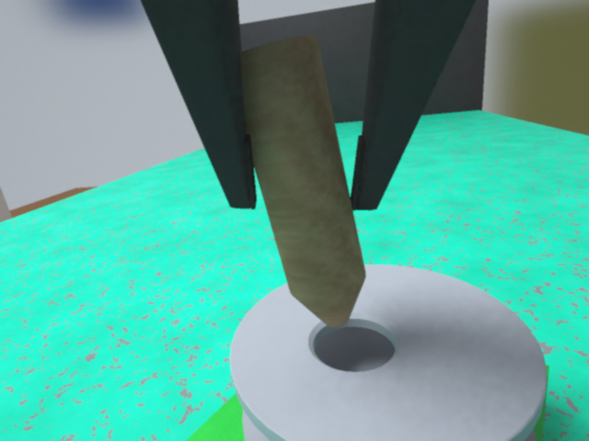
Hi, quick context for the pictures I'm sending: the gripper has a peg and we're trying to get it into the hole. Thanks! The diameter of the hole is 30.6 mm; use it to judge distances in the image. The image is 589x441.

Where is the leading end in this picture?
(336, 319)
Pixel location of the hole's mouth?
(353, 338)
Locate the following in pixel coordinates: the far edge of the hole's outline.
(350, 315)
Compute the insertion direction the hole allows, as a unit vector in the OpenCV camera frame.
[0.11, 0.94, 0.33]
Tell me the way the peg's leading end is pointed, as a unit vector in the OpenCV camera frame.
[0.24, 0.92, 0.31]
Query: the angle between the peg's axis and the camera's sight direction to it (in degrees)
56 degrees
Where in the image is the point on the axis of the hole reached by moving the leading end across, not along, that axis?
(350, 301)
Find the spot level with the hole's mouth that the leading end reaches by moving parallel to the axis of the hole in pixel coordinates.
(339, 359)
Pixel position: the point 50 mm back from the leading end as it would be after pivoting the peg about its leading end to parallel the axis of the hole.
(324, 172)
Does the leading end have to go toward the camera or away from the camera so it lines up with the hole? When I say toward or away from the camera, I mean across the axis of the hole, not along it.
away
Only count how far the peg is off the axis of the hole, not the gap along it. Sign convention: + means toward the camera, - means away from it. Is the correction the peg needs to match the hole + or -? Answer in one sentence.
The correction is -.
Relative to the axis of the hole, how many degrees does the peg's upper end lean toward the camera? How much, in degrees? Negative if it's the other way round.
0
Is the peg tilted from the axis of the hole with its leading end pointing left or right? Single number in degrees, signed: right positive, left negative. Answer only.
8
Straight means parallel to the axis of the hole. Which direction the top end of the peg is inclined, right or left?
It is inclined to the left.
